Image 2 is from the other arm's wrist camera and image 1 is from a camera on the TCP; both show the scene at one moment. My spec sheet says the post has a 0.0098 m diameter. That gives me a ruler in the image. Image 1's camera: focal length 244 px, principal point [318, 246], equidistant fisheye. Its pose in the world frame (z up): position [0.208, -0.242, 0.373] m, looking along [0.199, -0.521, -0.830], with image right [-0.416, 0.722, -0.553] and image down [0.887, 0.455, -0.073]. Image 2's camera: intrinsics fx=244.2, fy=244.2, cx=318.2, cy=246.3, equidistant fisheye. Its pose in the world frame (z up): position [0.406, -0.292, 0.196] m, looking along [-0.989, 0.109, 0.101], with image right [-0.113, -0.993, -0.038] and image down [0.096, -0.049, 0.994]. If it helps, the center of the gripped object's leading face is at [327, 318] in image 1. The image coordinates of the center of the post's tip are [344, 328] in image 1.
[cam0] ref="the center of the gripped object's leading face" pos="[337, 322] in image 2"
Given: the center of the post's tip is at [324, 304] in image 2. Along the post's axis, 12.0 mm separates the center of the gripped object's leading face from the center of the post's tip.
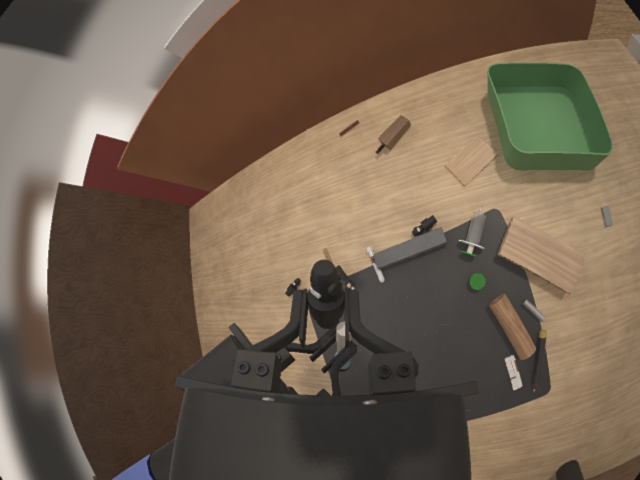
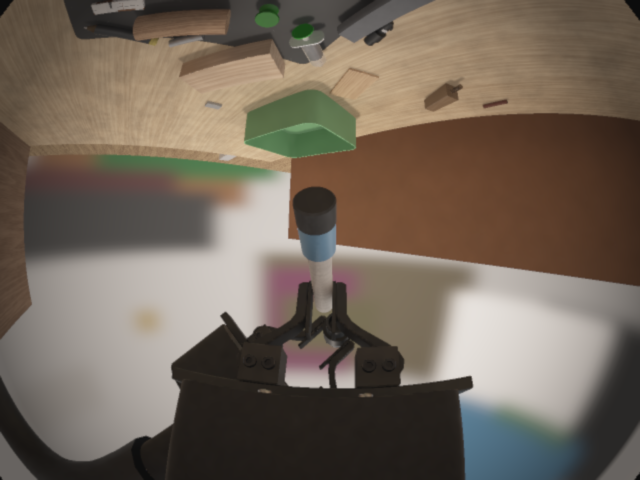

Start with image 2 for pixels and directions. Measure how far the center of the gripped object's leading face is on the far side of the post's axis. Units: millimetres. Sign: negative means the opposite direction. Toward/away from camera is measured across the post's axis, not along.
-6.6
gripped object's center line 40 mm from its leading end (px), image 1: [324, 276]

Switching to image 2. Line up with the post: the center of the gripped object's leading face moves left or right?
left

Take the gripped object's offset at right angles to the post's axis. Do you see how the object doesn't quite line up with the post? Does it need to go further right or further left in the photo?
It needs to go further left.
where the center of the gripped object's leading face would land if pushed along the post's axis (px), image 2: [337, 314]
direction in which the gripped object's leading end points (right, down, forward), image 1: [0.07, 0.70, 0.71]
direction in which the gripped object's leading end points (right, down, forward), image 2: [-0.06, -0.60, -0.80]
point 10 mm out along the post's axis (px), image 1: [344, 321]
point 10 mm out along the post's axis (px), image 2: [324, 311]
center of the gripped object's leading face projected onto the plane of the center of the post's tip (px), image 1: [328, 327]
